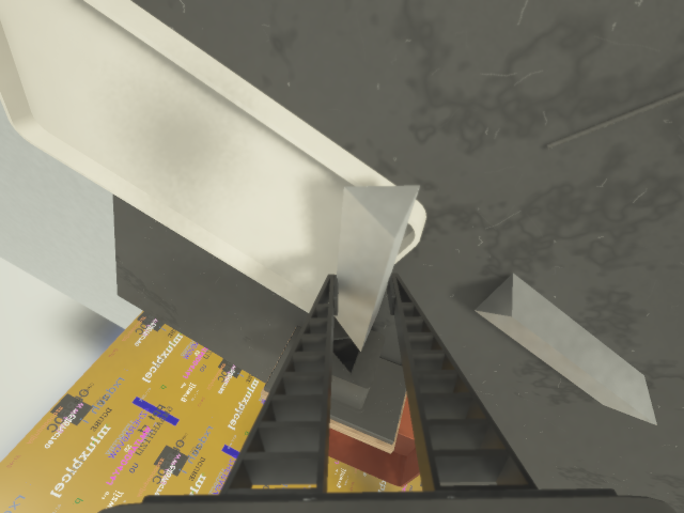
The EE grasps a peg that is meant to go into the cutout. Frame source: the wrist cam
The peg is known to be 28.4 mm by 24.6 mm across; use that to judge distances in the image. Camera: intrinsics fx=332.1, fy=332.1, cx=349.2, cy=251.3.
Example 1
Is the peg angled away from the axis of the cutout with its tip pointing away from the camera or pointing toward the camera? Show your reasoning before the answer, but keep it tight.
If it were straight, the peg would be seen about 30° from end-on
It's seen about 24° from end-on
Its tail end leans 30 - 24 = 6° toward the camera, so its tip points away from the camera
Answer: Away

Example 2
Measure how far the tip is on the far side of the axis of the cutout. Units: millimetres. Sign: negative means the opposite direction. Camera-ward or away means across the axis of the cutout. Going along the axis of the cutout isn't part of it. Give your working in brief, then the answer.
Tip at (357, 325), cutout at (346, 349)
Gap along the axis ≈ 40.5 mm
Pushed straight in, it lands at (351, 354)
Its miss has a component of 4.3 px toward the camera
Scale that way ≈ 1.34 px/mm
Offset = 4.3 / 1.34 = 3.2 mm
Answer: -3.2

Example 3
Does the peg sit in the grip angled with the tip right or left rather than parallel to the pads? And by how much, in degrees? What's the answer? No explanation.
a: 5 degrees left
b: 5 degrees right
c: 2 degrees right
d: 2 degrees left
a

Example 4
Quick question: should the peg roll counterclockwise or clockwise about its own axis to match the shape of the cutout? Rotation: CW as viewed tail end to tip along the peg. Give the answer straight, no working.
Counterclockwise
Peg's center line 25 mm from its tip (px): (361, 306)
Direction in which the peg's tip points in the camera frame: [-0.08, 0.59, 0.81]
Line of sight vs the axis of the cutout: 26 degrees
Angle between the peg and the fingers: 70 degrees
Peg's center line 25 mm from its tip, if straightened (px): (362, 302)
